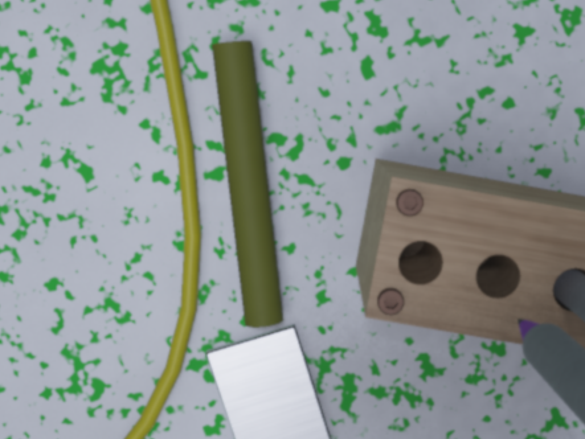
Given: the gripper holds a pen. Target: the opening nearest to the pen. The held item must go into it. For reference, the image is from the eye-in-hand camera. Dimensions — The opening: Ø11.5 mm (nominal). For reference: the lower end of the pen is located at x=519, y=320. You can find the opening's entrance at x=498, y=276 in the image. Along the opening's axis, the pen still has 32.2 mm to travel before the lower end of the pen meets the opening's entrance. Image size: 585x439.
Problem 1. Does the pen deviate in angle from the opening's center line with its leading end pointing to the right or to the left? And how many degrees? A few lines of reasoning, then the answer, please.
Leading end at x=519, y=320
30 mm back along its center line: x=563, y=363
If it were straight, that would be at x=558, y=363
The difference has a component of 5.4 px to the right
At about 5.48 px/mm, that's 5.4 / 5.48 = 1.0 mm
Its tail end leans asin(1.0 / 30) = 2° that way, so its leading end points to the left
So: left, 2°

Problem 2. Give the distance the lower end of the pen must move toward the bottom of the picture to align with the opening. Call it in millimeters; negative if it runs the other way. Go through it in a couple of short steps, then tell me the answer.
Leading end at x=519, y=320, opening at x=498, y=276
Gap along the axis ≈ 32.2 mm
Pushed straight in, it lands at x=490, y=287
Its miss has a component of 11.2 px toward the bottom of the picture
Scale that way ≈ 3.85 px/mm
Offset = 11.2 / 3.85 = 2.9 mm
So: -2.9
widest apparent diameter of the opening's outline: 45 px
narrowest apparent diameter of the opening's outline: 43 px
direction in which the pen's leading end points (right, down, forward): [-0.06, -0.11, 0.99]
